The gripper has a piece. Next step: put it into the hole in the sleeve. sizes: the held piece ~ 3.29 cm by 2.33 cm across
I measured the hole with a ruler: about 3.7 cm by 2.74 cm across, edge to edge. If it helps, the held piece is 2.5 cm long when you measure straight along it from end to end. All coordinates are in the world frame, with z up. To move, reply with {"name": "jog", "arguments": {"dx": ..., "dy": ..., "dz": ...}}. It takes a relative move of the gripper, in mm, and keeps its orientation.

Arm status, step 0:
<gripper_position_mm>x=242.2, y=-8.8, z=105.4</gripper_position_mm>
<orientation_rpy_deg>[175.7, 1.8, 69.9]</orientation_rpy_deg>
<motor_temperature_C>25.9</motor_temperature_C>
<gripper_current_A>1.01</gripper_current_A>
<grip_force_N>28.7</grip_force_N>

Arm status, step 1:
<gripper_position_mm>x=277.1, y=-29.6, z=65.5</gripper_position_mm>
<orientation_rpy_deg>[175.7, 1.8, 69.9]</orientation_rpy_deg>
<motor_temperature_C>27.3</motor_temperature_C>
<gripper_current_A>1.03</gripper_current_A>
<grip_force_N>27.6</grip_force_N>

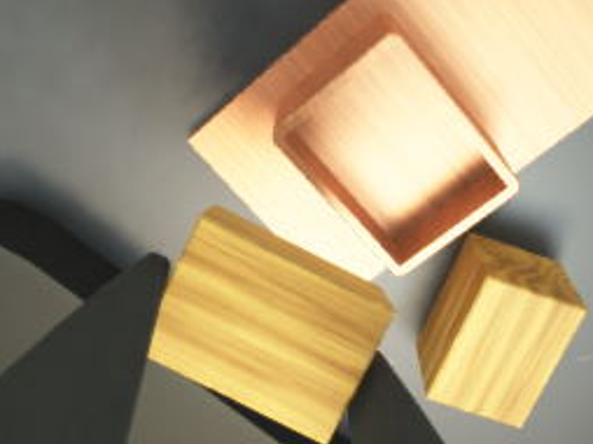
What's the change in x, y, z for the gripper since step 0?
x=34.9, y=-20.8, z=-39.9
